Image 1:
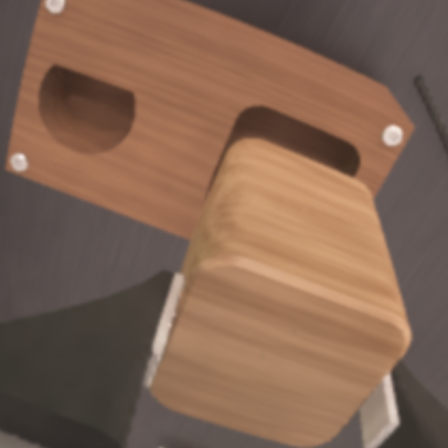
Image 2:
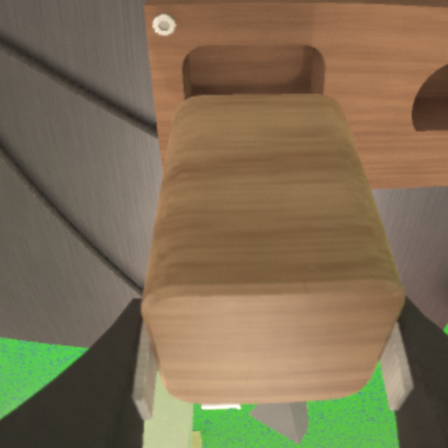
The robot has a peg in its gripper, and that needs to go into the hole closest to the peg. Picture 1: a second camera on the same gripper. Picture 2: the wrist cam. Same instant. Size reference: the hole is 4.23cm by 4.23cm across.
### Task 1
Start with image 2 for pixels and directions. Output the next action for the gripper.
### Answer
It's lined up and straight, so push it straight in.
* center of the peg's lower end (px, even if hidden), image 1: (279, 222)
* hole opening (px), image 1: (281, 180)
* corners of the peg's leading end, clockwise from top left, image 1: (239, 133), (375, 191), (312, 297), (190, 252)
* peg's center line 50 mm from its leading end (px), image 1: (273, 348)
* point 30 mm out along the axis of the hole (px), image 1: (279, 226)
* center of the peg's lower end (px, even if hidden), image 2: (258, 162)
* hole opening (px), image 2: (253, 107)
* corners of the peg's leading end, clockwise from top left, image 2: (175, 97), (340, 95), (325, 214), (187, 217)
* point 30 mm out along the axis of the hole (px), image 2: (258, 169)
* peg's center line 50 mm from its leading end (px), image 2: (269, 328)
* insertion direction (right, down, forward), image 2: [0.00, -0.55, 0.83]
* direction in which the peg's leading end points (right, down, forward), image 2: [0.00, -0.55, 0.83]
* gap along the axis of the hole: 27.5 mm
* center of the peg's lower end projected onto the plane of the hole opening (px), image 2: (253, 107)
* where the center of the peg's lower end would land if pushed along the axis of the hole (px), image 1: (280, 181)
